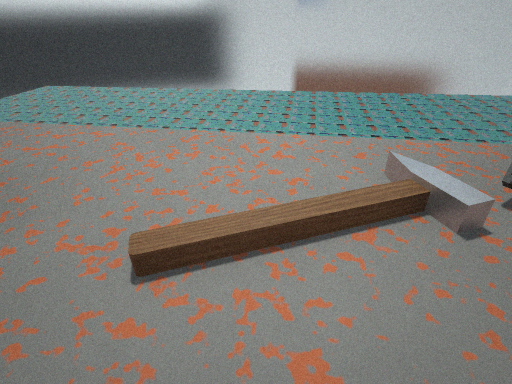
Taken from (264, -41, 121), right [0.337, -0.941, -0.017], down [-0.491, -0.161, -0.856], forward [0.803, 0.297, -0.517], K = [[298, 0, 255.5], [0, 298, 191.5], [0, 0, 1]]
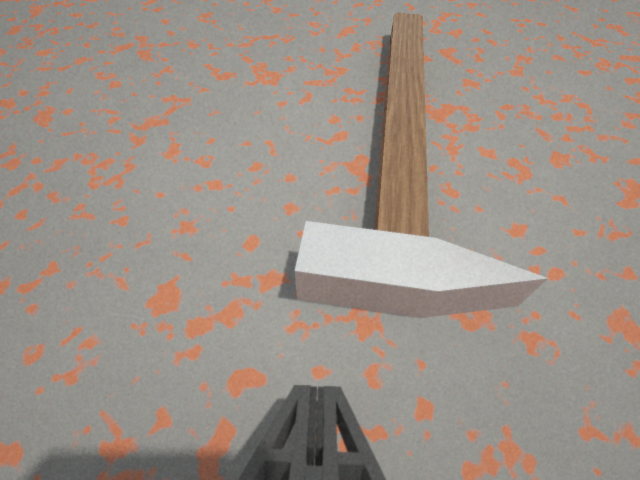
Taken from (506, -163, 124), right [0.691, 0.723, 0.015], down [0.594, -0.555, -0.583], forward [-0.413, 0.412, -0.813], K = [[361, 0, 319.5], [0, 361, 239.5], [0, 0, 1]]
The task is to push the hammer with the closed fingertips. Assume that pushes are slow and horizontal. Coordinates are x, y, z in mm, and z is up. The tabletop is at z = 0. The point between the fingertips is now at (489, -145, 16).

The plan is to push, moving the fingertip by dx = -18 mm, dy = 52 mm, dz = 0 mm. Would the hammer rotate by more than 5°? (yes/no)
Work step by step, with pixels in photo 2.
The push goes from (317, 394) to (387, 251).
In photo 2, it goes mostly up.
The center of mass is at (393, 242). Projected to the push's height, it's at (396, 234).
The push's line passes through the center of mass.
Pushing up, through the center of mass, slides it with almost no turn.
Answer: no
